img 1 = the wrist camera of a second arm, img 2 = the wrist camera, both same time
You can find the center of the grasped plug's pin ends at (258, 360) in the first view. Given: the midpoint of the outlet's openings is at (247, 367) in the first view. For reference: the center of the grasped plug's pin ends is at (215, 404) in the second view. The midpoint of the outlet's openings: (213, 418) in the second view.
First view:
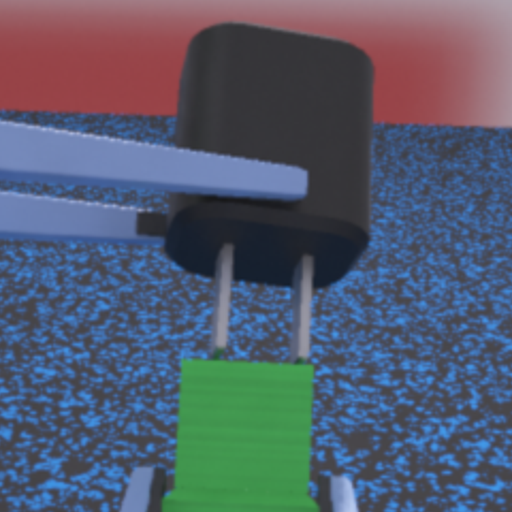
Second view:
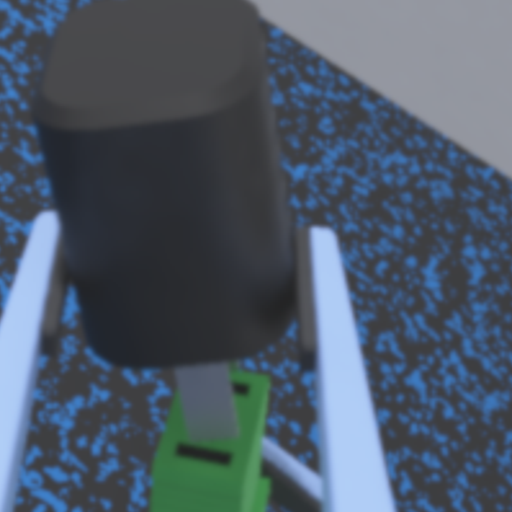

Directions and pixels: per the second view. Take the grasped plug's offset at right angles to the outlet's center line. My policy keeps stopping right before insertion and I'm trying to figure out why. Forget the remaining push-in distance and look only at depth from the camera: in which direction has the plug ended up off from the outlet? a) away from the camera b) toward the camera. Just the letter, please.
a
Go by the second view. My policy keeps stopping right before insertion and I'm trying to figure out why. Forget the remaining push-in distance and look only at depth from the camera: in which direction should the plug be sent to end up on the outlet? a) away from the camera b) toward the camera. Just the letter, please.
b
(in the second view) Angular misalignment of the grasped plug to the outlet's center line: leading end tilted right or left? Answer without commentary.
Right
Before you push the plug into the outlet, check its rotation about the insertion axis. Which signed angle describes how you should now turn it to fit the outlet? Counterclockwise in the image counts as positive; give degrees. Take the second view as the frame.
-10°
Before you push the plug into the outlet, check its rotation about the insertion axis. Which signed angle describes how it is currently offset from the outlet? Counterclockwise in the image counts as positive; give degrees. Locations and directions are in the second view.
+10°
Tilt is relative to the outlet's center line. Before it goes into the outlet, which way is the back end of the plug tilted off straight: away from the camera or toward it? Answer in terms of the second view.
The back end is tilted 2° away from the camera.
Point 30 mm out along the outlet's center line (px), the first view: (256, 177)
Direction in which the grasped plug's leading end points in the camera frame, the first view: [-0.06, 0.93, -0.36]
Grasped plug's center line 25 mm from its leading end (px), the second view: (185, 245)
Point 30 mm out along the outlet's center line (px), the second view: (228, 232)
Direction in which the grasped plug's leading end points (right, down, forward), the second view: [0.16, 0.88, 0.45]
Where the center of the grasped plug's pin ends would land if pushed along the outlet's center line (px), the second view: (215, 410)
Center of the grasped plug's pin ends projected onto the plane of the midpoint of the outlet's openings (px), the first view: (258, 367)
